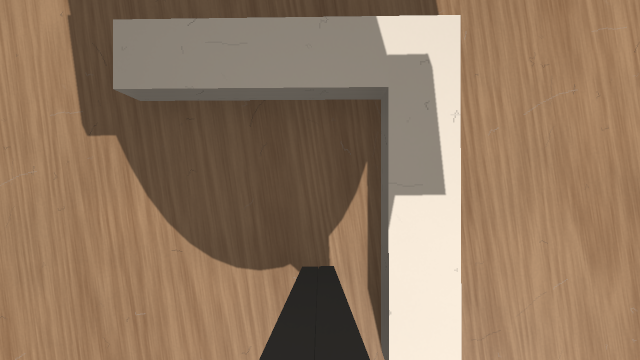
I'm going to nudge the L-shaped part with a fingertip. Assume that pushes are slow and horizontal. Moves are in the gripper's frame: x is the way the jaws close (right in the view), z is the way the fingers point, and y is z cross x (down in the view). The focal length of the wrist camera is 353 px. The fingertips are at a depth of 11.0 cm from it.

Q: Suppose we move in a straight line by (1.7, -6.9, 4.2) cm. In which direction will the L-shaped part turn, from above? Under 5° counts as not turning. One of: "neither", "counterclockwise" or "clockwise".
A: neither

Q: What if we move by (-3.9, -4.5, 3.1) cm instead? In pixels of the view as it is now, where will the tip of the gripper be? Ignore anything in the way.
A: (196, 107)
